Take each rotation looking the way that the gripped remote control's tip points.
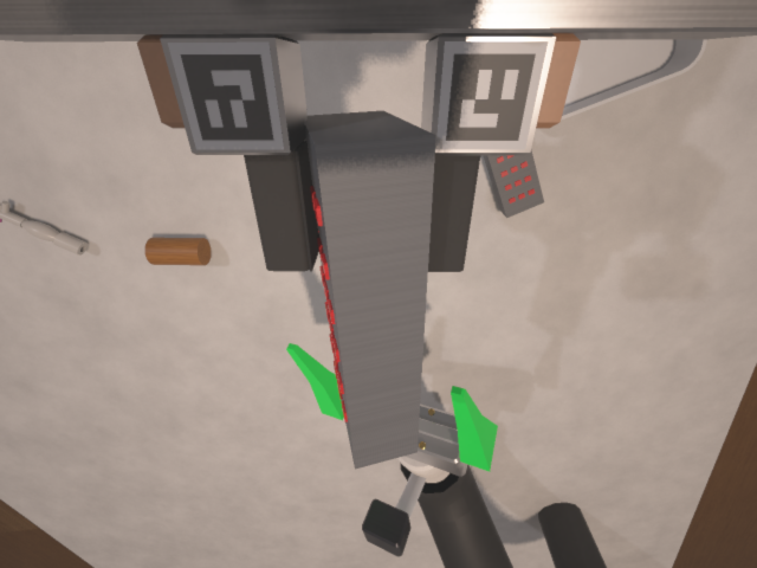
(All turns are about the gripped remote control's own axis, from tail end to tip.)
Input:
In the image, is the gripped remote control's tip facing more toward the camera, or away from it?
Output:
Away

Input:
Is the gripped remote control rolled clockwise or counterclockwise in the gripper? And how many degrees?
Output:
Counterclockwise, 15°

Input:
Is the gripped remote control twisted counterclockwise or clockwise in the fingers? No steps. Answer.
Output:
Counterclockwise
